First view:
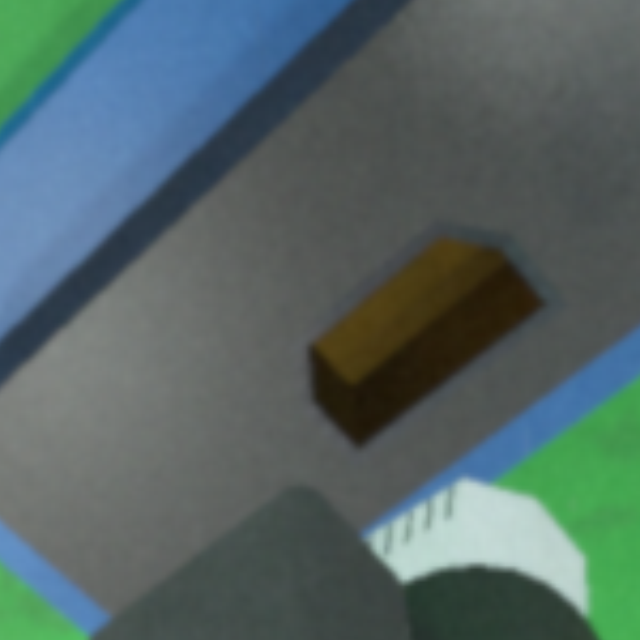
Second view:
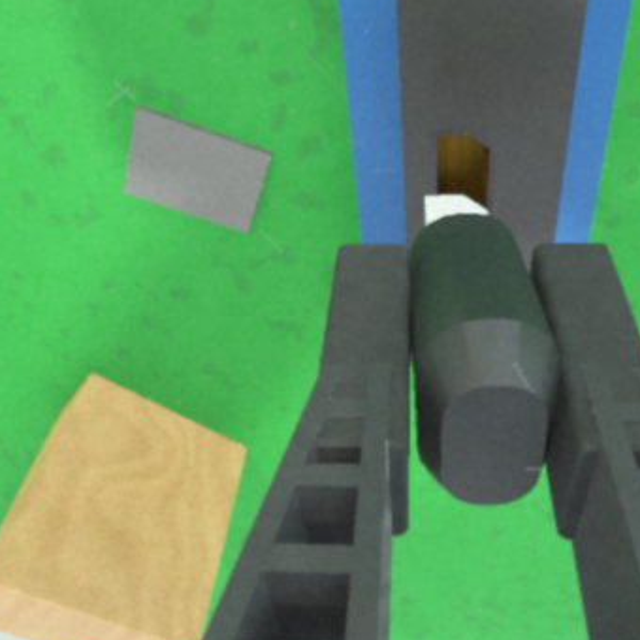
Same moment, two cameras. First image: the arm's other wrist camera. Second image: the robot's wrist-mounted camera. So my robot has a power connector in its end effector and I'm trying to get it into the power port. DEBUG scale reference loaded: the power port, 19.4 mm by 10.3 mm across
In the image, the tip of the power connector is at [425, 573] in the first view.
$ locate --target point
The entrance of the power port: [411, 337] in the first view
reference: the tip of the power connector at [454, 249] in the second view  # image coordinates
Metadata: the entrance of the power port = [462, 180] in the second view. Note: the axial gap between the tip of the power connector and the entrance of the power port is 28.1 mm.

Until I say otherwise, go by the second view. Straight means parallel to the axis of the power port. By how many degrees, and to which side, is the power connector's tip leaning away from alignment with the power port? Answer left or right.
3 degrees, left
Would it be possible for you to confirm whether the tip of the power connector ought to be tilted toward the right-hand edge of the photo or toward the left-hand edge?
It ought to be tilted toward the right-hand edge.
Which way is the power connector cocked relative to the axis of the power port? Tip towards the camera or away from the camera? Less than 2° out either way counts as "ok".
away
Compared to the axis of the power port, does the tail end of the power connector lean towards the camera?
yes
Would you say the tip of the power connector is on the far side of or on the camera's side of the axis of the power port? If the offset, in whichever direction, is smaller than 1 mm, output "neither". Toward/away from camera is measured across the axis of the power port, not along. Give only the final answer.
camera's side
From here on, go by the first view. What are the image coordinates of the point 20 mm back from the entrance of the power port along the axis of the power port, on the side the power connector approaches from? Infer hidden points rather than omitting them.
[432, 458]
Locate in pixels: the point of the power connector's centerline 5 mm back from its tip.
[420, 619]
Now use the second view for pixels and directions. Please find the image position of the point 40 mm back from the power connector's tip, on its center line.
[485, 413]
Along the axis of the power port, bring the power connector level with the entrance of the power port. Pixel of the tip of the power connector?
[448, 164]
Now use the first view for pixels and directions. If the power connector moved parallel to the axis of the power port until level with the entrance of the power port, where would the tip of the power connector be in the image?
[397, 387]
